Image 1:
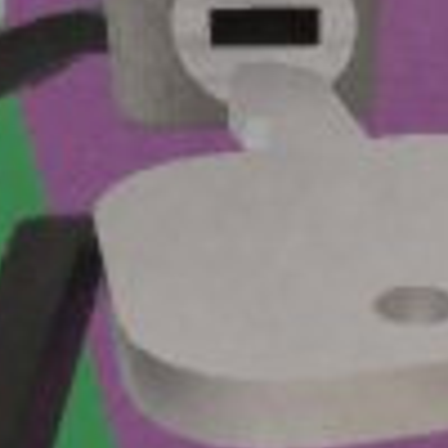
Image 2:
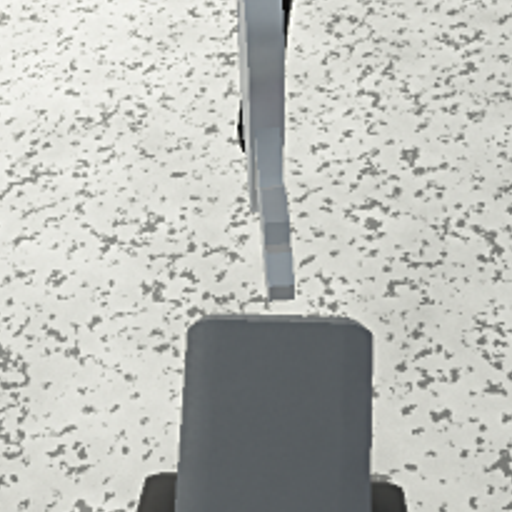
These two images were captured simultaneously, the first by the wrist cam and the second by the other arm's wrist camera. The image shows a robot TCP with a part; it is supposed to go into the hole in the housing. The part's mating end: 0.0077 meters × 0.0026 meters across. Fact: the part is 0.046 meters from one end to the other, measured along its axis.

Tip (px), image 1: [255, 79]
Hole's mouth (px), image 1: [264, 27]
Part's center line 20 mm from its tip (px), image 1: [319, 182]
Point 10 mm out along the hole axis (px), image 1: [265, 84]
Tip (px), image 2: [281, 293]
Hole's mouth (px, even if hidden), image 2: [267, 362]
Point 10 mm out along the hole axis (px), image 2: [271, 267]
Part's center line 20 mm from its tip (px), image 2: [266, 139]
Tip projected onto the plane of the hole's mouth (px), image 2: [278, 360]
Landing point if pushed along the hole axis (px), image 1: [255, 40]
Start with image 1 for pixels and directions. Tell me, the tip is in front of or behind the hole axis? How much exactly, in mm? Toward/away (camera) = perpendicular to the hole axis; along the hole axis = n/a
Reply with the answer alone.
Behind, 1.1 mm
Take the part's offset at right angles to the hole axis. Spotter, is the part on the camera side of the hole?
No
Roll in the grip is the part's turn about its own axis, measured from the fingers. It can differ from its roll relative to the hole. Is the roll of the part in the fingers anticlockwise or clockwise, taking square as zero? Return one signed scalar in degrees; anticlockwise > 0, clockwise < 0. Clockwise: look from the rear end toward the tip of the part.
1
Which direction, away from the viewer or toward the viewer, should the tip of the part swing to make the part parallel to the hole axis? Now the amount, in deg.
Toward, 7°
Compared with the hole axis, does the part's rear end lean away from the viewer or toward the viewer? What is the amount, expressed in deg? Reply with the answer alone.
Toward, 7°
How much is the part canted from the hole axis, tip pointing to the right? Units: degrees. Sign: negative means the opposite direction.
-11
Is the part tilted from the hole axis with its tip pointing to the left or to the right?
Left
